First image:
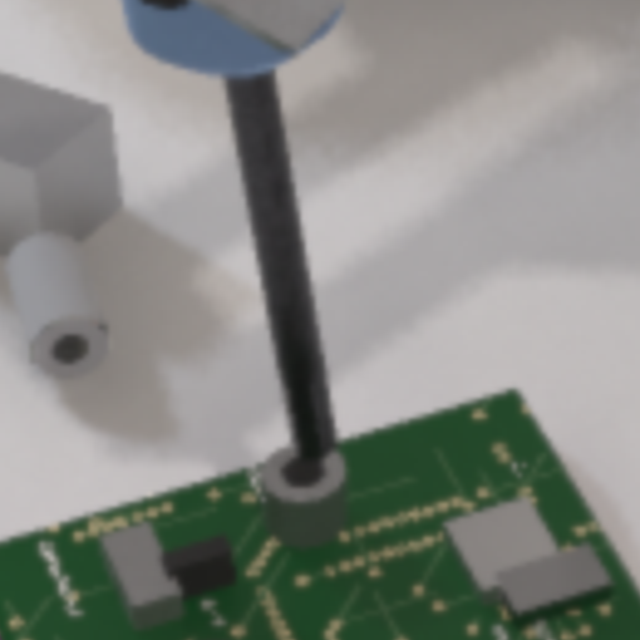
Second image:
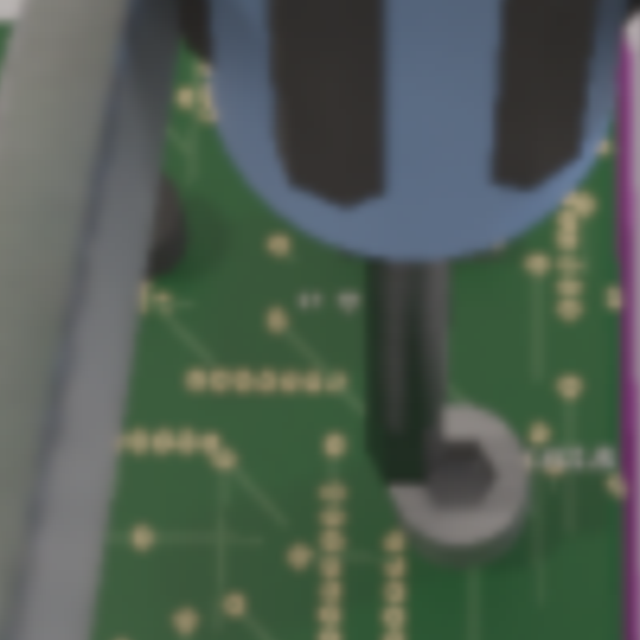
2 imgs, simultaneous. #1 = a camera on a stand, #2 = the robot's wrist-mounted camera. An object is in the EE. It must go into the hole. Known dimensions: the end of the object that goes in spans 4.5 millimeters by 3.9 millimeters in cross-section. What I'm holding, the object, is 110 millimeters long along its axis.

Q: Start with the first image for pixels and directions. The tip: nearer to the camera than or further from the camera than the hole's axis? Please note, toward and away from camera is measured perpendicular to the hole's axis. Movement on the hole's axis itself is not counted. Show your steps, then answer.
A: The first image: tip at (315, 447), hole at (303, 471)
The second image: tip at (405, 455), hole at (458, 474)
Let g be the gap along the axis, d the offset away from the first image's camera, and s the offset to the right in the first image
s ≈ 1.3 mm
In the first image it looks 2.2 mm out along the axis: 0.71 g + 0.7 d = 2.2
In the second image it looks -3.0 mm across the axis (right is positive): 0.92 d - 0.38 s = -3.0
Solving: g = 5.8 mm, d = -2.7 mm
=> Nearer

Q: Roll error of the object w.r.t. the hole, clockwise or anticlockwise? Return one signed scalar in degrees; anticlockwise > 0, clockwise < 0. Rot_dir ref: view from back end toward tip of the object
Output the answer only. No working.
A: 0

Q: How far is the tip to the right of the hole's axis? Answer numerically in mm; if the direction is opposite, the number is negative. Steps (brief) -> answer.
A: Tip at (315, 447), hole at (303, 471)
Gap along the axis ≈ 5.8 mm
Pushed straight in, it lands at (317, 490)
Its miss has a component of 13.5 px to the right
Scale that way ≈ 10.56 px/mm
Offset = 13.5 / 10.56 = 1.3 mm
=> 1.3

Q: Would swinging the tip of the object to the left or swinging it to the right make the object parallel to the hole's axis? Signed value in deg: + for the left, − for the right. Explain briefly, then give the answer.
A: Tip at (315, 447)
50 mm back along its center line: (242, 36)
If it were straight, that would be at (295, 34)
The difference has a component of 53.0 px to the left
At about 11.8 px/mm, that's 53.0 / 11.8 = 4.5 mm
Its back end leans asin(4.5 / 50) = 5° that way, so its tip points to the right
=> 5
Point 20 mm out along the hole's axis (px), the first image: (295, 319)
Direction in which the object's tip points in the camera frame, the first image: [-0.01, 0.79, 0.62]
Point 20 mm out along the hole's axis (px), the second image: (452, 383)
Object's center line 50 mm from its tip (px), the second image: (411, 96)
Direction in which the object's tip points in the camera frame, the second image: [0.03, 0.57, 0.82]
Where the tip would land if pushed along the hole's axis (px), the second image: (408, 480)

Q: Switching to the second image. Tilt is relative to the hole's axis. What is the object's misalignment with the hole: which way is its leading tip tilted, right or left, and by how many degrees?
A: Left, 2 degrees

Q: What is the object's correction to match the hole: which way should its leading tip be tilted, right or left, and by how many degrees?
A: Right, 2 degrees
